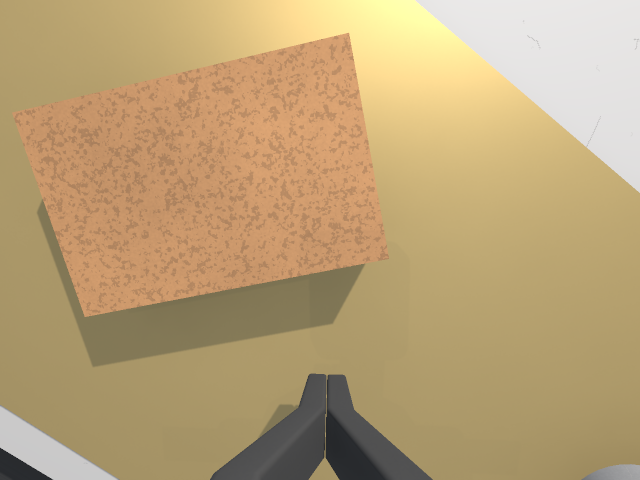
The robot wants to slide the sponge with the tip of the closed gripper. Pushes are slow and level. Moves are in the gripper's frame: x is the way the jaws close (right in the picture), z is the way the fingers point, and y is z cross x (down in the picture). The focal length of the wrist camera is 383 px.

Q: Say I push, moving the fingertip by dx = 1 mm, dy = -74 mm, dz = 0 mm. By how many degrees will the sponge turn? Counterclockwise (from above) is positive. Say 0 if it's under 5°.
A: 30

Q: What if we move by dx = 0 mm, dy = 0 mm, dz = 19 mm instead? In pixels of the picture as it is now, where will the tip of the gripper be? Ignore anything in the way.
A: (326, 368)
